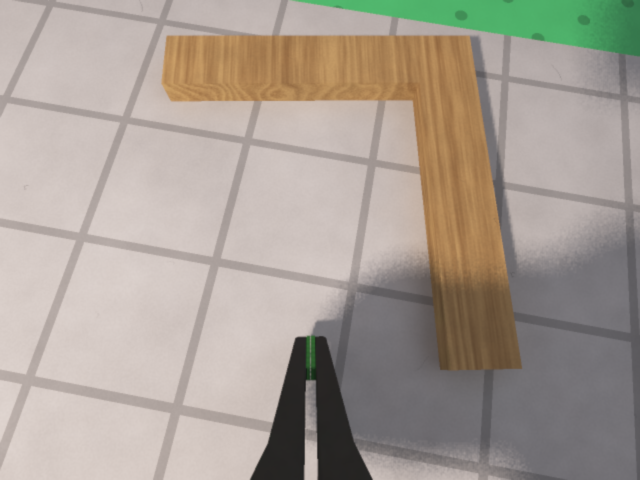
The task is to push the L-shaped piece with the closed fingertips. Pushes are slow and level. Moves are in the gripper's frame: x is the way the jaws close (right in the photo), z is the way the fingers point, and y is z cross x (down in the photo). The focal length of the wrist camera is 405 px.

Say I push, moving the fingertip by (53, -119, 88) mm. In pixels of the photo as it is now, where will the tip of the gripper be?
(418, 27)

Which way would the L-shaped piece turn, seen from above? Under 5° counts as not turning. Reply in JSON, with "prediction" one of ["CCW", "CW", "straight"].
{"prediction": "straight"}
